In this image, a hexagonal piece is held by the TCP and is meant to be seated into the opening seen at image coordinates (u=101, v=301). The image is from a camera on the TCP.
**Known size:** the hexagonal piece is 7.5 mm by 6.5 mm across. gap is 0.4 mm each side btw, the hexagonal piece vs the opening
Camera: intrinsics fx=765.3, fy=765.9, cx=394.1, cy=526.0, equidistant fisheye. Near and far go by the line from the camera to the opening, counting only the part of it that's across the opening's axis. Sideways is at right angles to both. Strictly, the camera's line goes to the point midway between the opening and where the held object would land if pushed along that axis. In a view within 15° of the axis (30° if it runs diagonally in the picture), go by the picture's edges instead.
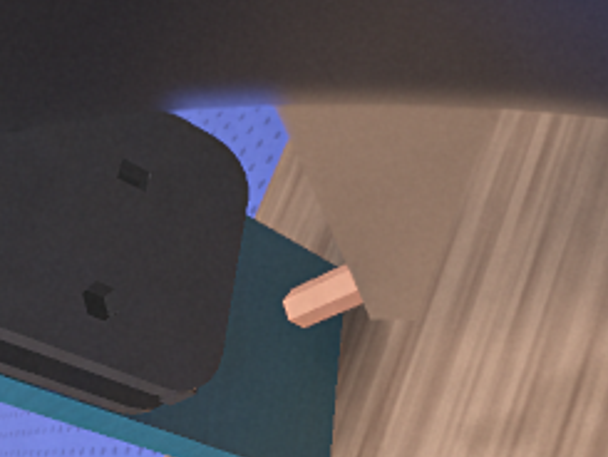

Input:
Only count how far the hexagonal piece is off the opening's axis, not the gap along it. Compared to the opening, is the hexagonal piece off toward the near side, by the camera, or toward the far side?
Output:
Toward the far side, 20.1 mm.

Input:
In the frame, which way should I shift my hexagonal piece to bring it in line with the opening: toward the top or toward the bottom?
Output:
top
